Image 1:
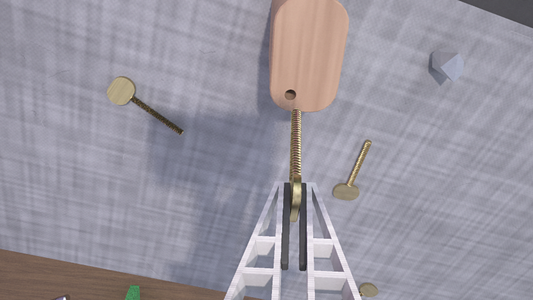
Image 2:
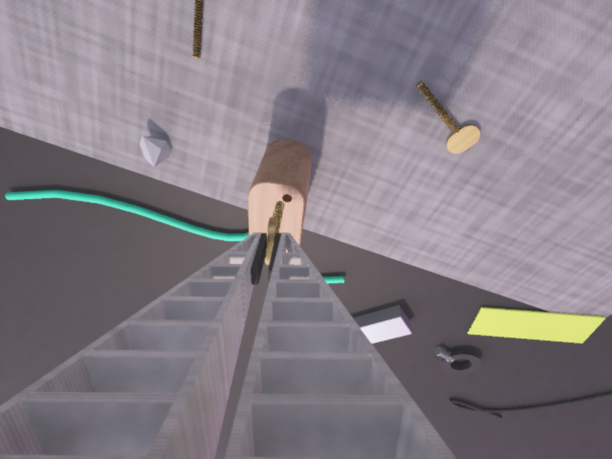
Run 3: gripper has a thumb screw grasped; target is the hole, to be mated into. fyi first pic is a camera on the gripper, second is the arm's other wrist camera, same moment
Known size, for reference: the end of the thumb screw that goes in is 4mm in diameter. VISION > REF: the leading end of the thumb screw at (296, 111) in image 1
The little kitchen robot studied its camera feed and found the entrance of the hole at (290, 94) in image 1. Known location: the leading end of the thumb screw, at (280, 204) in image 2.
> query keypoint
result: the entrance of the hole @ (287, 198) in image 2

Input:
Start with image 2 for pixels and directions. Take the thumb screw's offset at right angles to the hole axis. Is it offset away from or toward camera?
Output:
Toward
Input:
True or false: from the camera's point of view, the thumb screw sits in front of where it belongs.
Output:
True
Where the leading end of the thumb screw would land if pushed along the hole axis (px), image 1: (294, 101)
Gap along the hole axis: 9.4 mm
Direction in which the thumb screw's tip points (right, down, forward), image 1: [0.07, -0.76, 0.65]
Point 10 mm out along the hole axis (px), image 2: (284, 210)
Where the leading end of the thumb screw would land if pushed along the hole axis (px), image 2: (283, 193)
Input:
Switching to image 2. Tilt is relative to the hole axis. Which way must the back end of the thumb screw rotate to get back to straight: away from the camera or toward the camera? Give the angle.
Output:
Away from the camera, 17.2°
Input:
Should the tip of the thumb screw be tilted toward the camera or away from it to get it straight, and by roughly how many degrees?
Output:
Toward the camera, 17.2°
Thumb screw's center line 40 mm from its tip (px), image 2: (270, 242)
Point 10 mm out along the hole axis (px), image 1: (292, 105)
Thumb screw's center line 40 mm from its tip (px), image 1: (294, 201)
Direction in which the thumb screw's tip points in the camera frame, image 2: [0.01, -0.38, 0.92]
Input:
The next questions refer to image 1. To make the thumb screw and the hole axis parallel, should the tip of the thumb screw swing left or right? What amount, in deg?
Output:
Left, 7.1 deg
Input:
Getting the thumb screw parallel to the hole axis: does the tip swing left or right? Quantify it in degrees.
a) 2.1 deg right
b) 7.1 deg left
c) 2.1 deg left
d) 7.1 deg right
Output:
b
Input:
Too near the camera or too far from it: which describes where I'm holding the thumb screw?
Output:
Too far from it.
